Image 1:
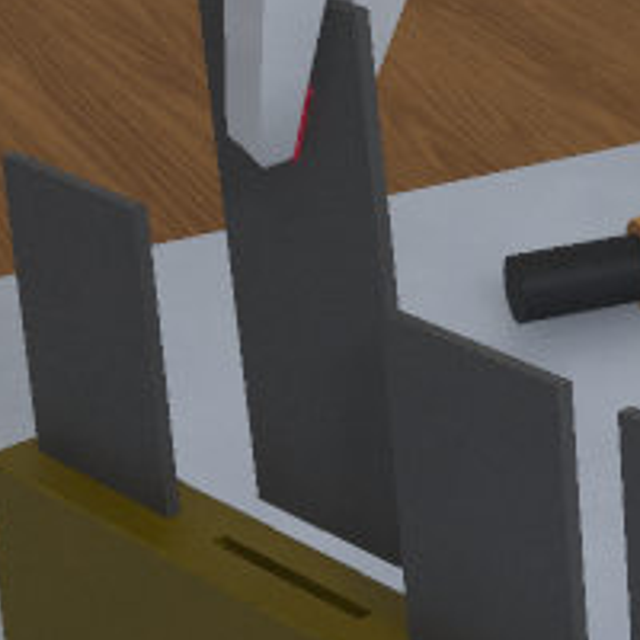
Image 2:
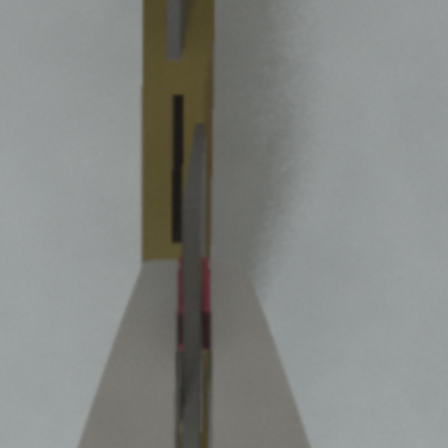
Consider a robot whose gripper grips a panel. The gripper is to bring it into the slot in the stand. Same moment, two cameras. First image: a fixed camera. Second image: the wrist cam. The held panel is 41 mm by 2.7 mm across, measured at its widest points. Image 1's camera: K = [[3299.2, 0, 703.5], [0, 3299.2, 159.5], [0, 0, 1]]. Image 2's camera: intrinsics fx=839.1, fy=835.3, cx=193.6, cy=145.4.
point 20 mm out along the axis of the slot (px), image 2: [175, 185]
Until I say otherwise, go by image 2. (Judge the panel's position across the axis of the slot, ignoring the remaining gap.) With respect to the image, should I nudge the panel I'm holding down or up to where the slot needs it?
up
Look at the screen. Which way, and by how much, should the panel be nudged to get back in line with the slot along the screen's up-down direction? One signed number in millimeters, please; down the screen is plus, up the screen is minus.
-6.4 mm
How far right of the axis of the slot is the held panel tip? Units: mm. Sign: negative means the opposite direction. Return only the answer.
6.2
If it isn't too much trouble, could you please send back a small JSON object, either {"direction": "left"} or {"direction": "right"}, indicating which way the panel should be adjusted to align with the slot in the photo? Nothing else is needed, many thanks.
{"direction": "left"}
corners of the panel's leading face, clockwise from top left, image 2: [195, 122], [205, 122], [205, 273], [195, 273]
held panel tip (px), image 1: [339, 533]
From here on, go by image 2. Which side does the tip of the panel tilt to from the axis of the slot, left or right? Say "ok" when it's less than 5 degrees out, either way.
ok
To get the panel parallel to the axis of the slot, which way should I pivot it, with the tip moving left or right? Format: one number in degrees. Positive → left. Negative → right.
1
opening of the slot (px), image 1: [289, 576]
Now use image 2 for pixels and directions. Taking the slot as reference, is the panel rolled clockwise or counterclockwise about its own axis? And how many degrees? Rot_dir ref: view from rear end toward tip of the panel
counterclockwise, 1 degree
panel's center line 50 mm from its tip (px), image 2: [196, 254]
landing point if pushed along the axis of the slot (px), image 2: [200, 193]
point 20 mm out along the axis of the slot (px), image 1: [279, 466]
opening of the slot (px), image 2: [177, 170]
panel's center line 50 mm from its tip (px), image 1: [308, 252]
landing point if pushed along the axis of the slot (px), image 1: [343, 574]
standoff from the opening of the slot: 7.6 mm
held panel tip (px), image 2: [200, 199]
